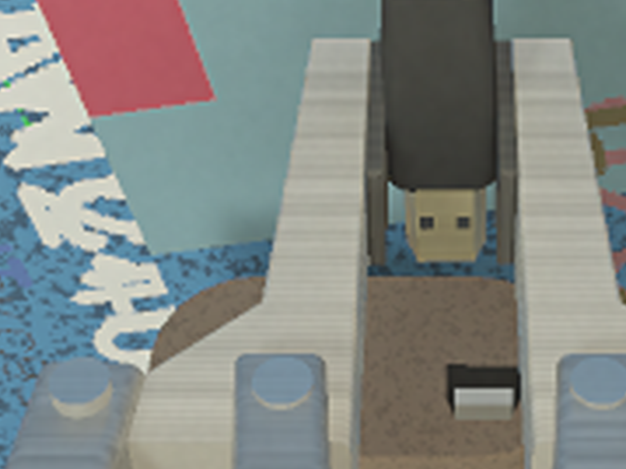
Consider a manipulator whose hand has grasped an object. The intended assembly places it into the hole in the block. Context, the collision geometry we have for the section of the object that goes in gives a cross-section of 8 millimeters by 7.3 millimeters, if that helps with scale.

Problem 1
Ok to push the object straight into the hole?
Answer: Not yet. Shift the object 3.9 mm to the right. Then slide it straight in.
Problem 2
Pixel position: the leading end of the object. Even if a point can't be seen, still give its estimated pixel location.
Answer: x=446, y=235
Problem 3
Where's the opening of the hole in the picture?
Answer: x=483, y=392
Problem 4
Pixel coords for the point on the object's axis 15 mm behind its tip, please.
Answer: x=442, y=127
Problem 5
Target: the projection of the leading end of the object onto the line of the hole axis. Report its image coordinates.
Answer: x=485, y=237
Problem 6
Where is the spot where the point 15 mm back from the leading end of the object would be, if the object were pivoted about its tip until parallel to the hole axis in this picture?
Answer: x=446, y=125
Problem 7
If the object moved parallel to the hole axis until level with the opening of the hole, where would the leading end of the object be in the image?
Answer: x=447, y=390
